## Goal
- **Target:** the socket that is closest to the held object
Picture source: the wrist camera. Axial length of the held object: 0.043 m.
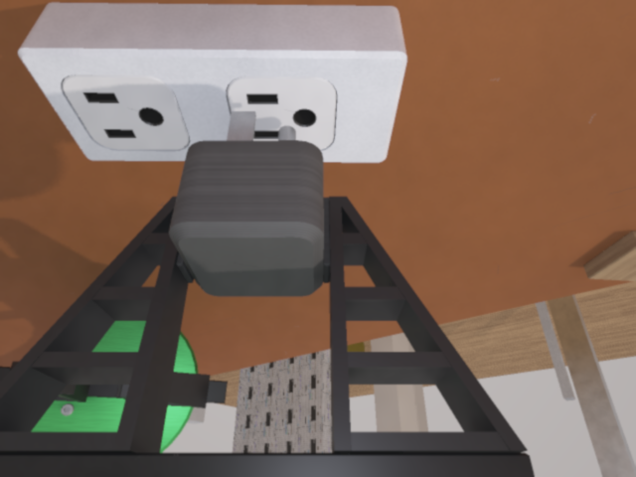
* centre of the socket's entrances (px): (283, 118)
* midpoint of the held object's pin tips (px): (266, 130)
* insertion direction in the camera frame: [0.00, -0.85, 0.53]
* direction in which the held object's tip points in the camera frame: [0.00, -0.85, 0.53]
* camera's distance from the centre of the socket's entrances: 12.0 cm
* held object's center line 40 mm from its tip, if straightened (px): (254, 258)
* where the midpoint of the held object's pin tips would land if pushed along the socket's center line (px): (267, 121)

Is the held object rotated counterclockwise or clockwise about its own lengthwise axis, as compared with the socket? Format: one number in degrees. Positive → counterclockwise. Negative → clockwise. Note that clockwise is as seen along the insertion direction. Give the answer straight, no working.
1
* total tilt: 0 degrees
